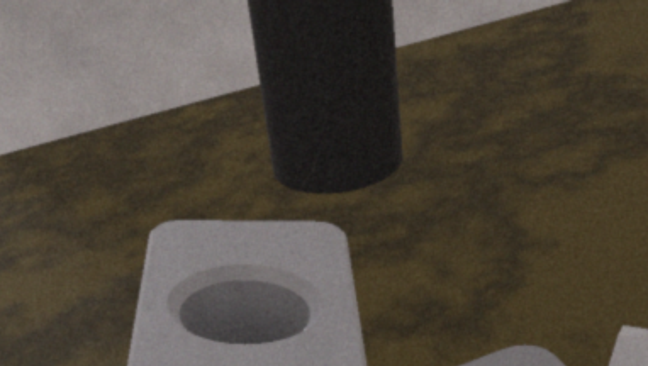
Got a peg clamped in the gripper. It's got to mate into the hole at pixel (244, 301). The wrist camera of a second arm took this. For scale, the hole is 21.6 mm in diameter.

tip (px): [337, 161]
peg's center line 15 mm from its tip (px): [327, 65]
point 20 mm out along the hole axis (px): [245, 188]
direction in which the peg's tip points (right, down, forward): [0.14, 0.76, 0.63]
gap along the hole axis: 24 mm
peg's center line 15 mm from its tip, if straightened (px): [343, 61]
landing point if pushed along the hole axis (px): [329, 302]

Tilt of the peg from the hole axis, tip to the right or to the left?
right

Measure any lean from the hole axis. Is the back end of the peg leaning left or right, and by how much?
Left, 9°

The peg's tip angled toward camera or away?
away

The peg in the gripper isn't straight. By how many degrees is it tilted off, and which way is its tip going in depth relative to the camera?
4°, tip away from the camera

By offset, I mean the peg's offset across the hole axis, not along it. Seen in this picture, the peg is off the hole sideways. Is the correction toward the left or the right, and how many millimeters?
Toward the left, 14 mm
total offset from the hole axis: 14 mm
